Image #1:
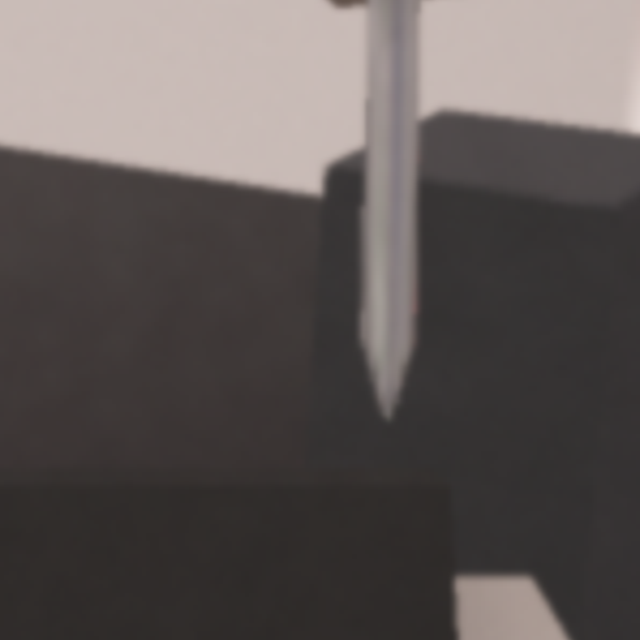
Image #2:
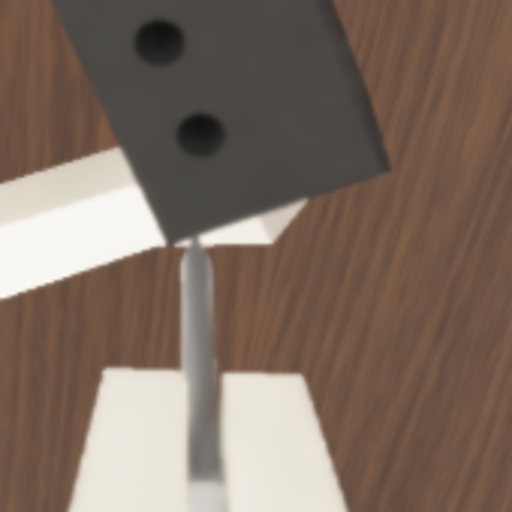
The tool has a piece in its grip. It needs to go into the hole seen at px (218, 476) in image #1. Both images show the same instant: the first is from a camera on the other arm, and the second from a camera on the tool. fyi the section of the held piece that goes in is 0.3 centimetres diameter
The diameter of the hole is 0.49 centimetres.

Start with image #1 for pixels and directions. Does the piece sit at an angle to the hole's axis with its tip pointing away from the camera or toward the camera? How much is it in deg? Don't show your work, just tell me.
away, 1°
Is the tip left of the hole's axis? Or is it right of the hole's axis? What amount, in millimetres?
right, 9.5 mm
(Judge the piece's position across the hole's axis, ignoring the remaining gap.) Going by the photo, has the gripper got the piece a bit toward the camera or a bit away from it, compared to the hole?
A bit toward the camera, 2.7 mm.
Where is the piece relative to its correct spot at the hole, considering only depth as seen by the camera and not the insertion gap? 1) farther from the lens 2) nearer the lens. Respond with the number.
2
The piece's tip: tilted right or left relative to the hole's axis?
left
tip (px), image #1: (386, 417)
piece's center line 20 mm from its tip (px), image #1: (392, 68)
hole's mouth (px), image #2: (200, 135)
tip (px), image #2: (195, 236)
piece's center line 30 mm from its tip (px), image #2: (202, 458)
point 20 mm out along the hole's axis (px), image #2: (206, 244)
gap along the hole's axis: 2.9 mm
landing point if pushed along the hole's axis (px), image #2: (195, 221)
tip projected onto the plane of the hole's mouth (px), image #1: (389, 471)
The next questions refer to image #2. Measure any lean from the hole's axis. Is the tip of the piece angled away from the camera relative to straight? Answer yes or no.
no
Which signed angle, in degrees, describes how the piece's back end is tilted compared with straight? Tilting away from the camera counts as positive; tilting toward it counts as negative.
+4°
